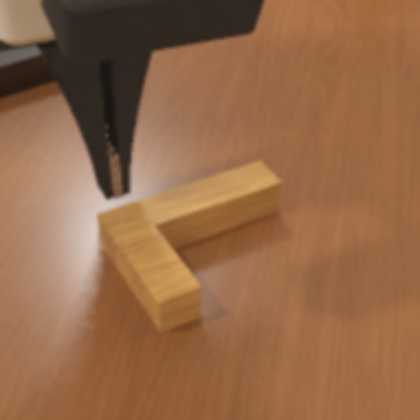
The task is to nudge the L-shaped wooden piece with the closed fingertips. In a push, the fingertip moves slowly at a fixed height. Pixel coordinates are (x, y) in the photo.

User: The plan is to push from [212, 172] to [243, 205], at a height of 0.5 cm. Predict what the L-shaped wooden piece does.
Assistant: It slides, and turns clockwise by about 20° (seen from above).
